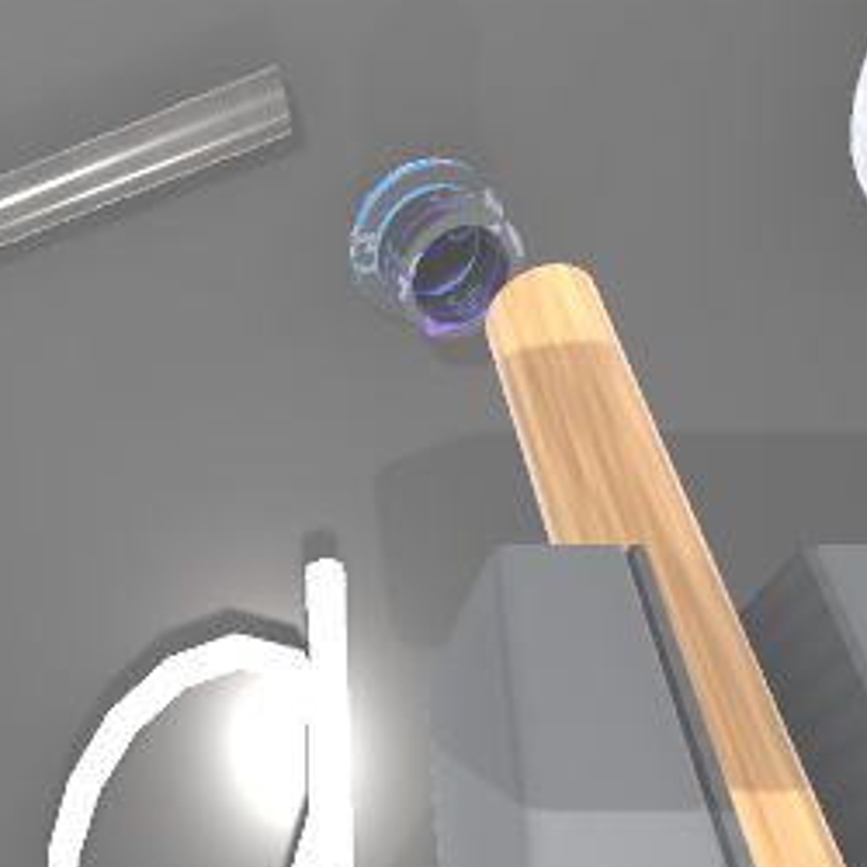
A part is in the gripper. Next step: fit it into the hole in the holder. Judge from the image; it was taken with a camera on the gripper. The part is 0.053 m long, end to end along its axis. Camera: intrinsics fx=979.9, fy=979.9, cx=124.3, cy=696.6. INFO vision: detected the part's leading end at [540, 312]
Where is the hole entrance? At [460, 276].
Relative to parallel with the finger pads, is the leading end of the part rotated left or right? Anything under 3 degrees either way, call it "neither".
neither
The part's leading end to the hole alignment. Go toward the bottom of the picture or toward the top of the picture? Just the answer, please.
down
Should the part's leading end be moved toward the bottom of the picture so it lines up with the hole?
yes
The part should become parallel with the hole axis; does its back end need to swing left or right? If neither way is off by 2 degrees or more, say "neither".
neither
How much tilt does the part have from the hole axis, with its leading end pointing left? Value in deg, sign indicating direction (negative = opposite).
-1.4
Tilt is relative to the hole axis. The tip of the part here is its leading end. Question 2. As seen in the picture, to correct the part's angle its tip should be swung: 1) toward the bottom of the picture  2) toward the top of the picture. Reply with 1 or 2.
1
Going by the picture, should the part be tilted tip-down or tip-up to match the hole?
tip-down
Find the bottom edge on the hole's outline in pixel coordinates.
[451, 324]
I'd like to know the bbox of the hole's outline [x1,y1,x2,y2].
[412, 225, 509, 324]
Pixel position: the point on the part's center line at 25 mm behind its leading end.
[620, 532]
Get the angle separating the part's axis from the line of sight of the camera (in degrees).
38.4 degrees
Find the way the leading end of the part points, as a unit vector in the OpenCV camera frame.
[0.02, -0.82, 0.57]
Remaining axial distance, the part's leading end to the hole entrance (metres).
0.0228 m
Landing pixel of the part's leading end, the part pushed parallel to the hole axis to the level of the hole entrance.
[464, 245]
